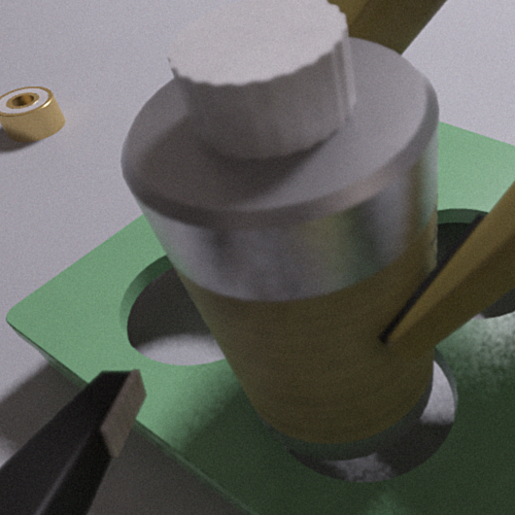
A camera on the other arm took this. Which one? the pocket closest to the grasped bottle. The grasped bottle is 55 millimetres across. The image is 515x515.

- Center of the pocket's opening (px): (361, 390)
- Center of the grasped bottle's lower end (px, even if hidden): (342, 377)
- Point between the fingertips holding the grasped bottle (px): (306, 280)
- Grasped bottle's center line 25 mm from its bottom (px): (330, 329)
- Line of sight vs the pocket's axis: 31°
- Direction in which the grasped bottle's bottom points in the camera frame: [0.12, 0.59, 0.80]
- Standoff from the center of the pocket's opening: 0.0025 m
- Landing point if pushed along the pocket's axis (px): (343, 381)
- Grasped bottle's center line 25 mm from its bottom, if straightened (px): (338, 327)

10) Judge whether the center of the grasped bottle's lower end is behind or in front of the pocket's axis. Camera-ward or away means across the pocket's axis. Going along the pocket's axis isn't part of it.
Behind

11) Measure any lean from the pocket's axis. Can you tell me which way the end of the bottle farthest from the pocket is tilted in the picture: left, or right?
Left

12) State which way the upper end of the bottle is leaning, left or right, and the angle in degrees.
Left, 5 degrees

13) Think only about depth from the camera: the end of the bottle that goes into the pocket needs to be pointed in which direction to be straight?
Toward the camera
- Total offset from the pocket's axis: 0.0066 m
